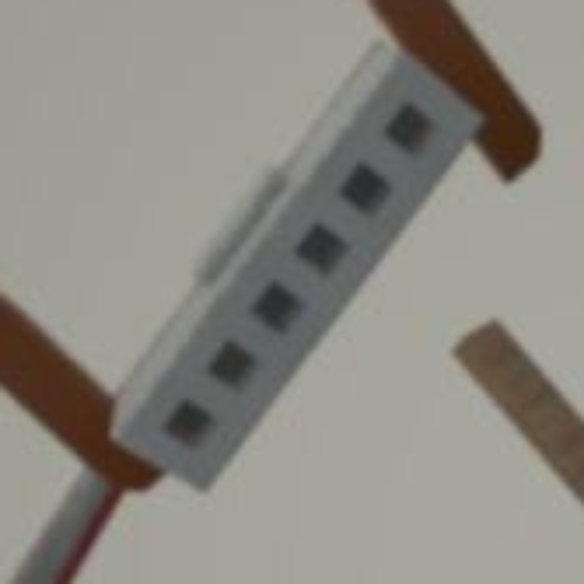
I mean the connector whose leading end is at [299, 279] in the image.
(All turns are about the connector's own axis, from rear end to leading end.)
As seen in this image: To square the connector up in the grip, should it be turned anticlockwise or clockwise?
clockwise

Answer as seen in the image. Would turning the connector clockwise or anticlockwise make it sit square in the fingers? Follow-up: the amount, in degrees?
12 deg clockwise

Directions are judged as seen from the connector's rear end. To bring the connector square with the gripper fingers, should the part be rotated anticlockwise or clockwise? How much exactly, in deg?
12 deg anticlockwise
